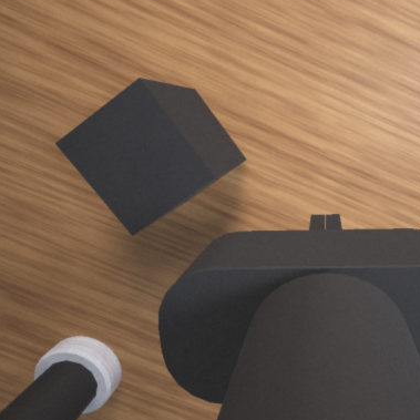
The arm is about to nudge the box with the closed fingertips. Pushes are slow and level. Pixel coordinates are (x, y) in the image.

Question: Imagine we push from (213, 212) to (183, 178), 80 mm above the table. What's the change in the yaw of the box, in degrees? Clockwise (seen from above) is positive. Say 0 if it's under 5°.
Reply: -10
